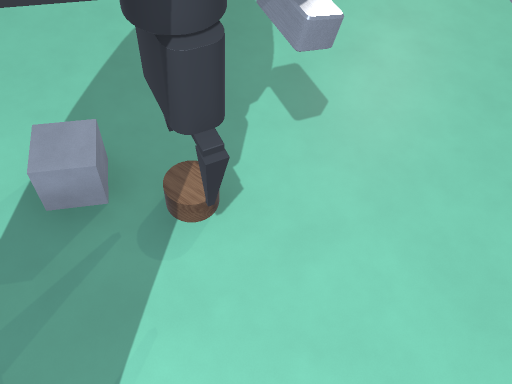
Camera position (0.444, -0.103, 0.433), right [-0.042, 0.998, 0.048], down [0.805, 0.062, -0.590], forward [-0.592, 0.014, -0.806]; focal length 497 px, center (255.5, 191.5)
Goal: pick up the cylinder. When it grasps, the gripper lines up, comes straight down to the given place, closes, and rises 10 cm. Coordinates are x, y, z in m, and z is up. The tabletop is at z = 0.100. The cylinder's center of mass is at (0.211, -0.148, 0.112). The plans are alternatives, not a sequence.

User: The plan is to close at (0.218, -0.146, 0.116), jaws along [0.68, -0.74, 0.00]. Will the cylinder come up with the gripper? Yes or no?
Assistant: Yes

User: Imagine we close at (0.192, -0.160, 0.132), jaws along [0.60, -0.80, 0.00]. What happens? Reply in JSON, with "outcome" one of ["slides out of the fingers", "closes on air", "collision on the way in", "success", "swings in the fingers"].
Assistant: {"outcome": "closes on air"}

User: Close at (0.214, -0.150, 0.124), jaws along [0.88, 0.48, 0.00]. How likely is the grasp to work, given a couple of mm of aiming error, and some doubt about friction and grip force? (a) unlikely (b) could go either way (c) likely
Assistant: b

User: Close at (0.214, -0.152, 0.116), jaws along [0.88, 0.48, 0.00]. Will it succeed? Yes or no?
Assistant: Yes

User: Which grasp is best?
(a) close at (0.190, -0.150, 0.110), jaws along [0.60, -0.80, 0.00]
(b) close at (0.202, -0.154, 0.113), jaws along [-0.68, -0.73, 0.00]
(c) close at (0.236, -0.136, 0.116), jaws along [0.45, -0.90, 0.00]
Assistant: (b)

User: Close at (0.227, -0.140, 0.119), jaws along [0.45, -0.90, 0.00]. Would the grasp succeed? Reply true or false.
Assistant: false

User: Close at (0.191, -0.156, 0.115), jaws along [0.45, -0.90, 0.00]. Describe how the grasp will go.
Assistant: A finger catches its edge, and pushes it aside.

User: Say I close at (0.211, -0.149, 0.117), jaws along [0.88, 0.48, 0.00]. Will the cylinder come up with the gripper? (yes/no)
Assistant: yes

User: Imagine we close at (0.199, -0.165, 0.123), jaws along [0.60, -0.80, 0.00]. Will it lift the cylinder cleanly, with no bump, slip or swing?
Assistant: No.
